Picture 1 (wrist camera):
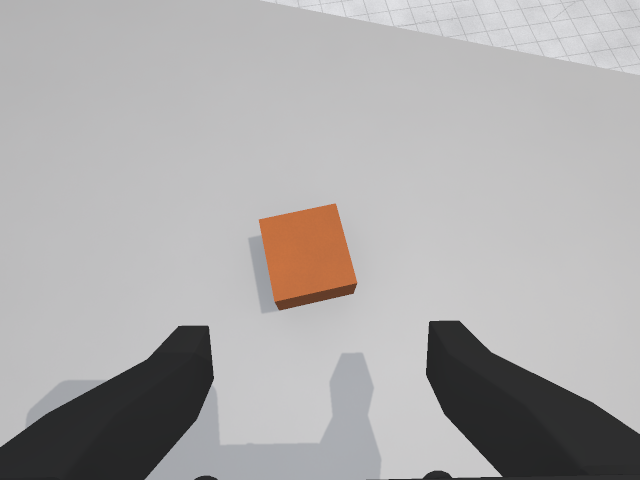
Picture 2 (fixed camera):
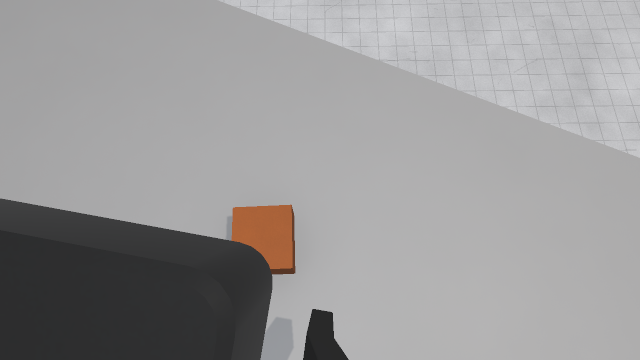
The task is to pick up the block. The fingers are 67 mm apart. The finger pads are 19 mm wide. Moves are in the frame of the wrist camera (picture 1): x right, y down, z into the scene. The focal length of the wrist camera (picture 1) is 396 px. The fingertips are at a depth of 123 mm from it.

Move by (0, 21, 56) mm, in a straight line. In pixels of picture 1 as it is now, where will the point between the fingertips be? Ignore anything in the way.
(319, 361)

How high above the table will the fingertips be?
-2 mm

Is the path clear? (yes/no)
no
